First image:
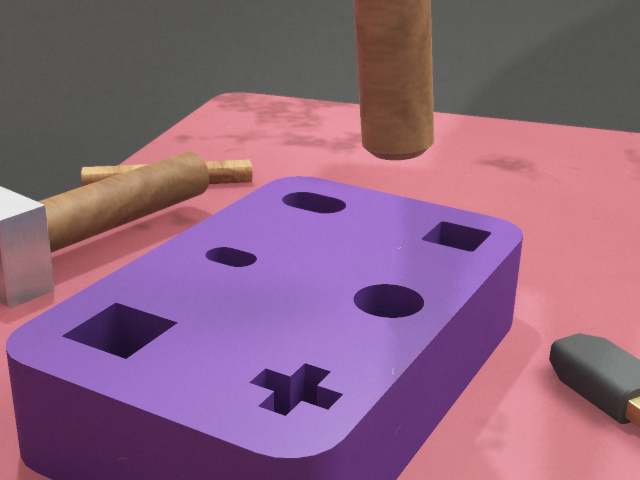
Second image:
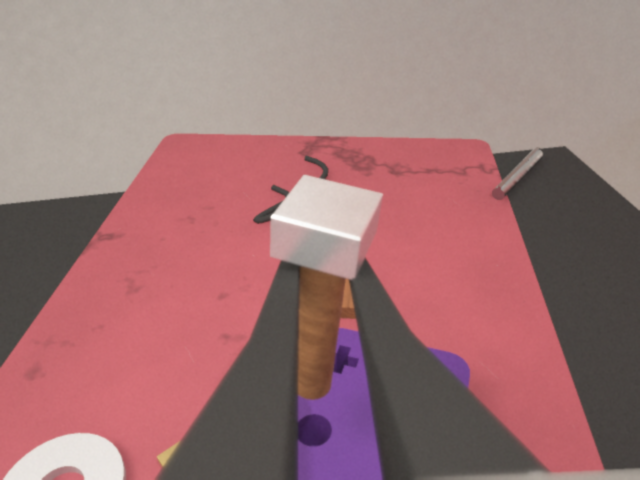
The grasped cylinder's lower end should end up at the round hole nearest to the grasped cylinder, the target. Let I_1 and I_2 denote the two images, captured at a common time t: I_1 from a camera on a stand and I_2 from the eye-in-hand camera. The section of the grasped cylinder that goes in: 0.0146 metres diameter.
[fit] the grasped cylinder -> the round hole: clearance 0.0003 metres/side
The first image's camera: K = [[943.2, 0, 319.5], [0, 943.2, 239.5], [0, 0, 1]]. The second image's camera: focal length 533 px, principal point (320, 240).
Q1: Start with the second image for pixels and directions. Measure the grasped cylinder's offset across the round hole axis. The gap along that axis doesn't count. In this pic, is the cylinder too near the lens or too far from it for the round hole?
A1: Too near
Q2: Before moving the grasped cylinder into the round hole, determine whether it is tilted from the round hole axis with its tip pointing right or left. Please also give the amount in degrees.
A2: left, 5.6 degrees
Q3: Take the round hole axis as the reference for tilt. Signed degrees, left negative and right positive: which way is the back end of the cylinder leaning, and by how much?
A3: +5.6°
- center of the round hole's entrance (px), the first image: (388, 300)
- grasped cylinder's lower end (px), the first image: (398, 151)
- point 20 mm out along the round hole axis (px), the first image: (393, 214)
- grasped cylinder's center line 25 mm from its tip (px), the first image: (393, 27)
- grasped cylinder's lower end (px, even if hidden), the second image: (311, 386)
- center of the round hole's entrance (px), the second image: (313, 429)
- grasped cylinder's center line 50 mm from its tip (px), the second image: (321, 285)
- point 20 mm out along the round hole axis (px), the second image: (312, 400)
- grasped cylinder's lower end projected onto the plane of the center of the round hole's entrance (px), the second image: (313, 436)
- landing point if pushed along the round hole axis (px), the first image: (389, 293)
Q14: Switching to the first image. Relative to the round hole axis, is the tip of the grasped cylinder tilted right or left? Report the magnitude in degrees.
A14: right, 5.6 degrees
